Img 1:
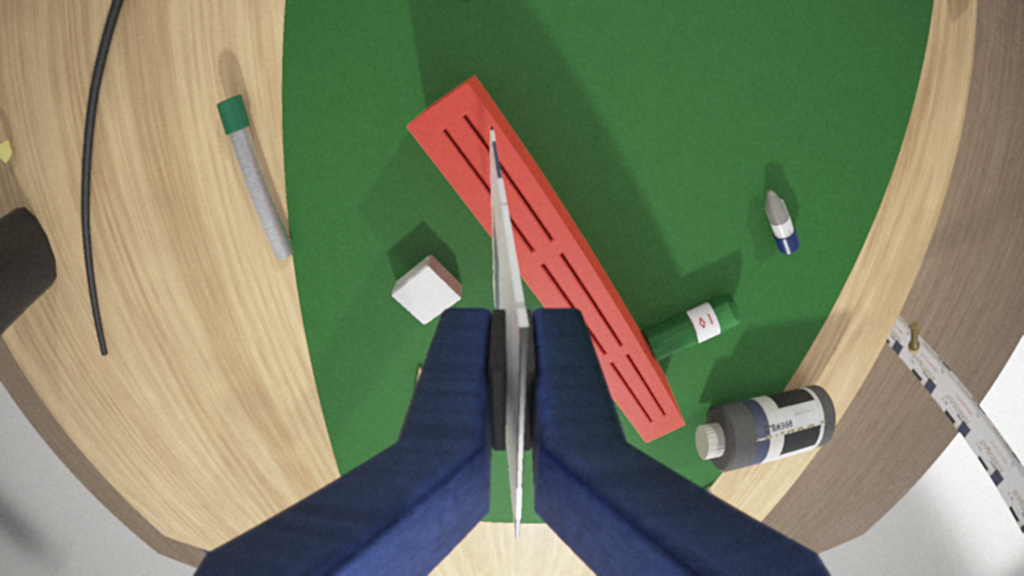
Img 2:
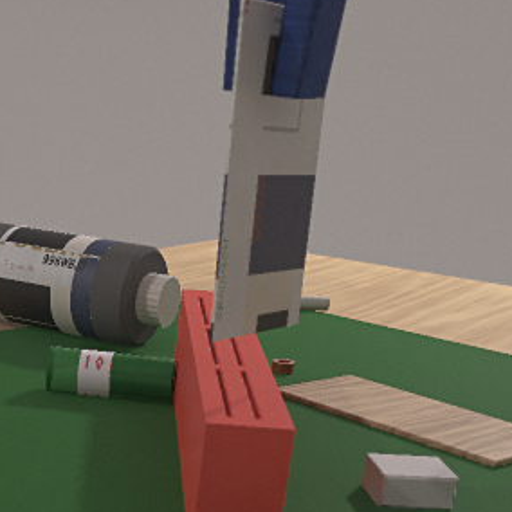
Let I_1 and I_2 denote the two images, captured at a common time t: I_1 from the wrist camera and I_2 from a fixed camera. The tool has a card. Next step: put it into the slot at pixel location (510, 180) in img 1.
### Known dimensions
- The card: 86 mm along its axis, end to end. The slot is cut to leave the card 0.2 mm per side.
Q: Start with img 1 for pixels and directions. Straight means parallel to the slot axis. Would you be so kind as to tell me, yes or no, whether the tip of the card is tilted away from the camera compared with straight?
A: No
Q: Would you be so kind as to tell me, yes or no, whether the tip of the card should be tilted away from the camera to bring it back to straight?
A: Yes
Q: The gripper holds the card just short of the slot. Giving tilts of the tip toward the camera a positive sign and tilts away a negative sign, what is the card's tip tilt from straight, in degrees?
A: +2°
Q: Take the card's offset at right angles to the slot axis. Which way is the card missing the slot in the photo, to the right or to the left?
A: It's missing it to the left.
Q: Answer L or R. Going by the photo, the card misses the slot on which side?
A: L
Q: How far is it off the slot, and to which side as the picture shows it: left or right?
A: 6 mm to the left
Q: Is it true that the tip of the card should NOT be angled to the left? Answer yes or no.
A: yes
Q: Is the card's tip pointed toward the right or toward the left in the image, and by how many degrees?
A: Toward the left, 3°
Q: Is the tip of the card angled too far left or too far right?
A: Too far left
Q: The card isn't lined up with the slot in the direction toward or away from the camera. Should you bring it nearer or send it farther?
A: Nearer
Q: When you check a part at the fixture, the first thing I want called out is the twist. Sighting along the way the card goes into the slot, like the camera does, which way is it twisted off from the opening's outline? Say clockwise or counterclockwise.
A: clockwise
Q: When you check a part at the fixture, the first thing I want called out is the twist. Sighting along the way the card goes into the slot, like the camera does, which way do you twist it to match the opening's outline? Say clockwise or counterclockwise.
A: counterclockwise
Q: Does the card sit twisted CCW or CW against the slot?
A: It sits twisted 33° CW.
